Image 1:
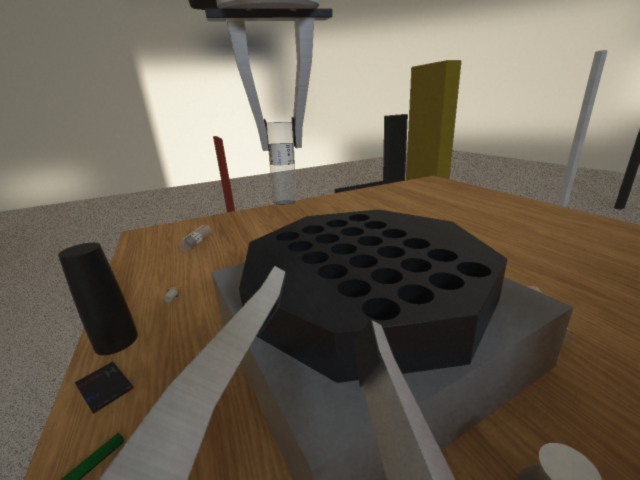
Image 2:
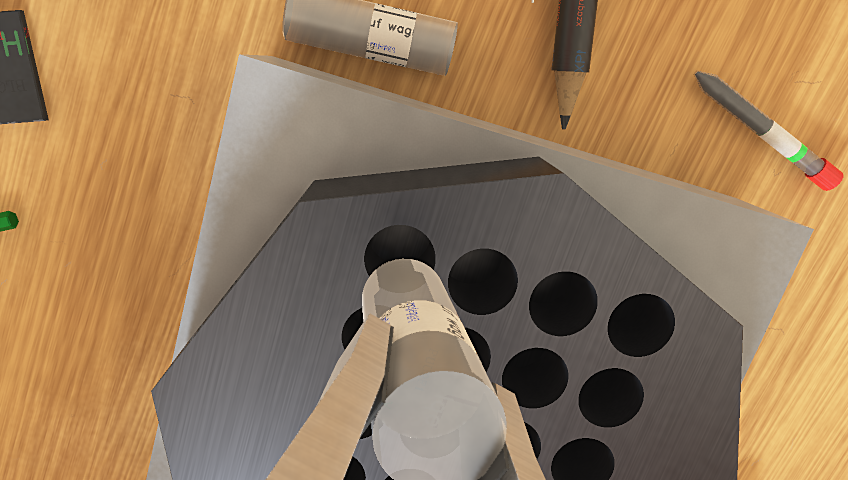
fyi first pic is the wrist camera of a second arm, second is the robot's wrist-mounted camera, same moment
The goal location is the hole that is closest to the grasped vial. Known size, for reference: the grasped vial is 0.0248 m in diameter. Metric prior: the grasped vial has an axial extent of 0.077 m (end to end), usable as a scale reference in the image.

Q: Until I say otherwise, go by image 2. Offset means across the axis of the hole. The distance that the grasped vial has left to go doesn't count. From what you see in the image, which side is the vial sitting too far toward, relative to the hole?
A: The right
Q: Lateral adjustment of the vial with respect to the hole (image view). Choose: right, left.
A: Left
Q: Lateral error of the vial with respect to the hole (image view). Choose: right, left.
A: Right
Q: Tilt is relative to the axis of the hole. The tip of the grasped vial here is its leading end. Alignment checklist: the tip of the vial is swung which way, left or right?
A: left
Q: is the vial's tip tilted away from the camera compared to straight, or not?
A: yes
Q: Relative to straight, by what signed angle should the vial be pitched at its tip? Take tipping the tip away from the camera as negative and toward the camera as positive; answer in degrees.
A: +2°
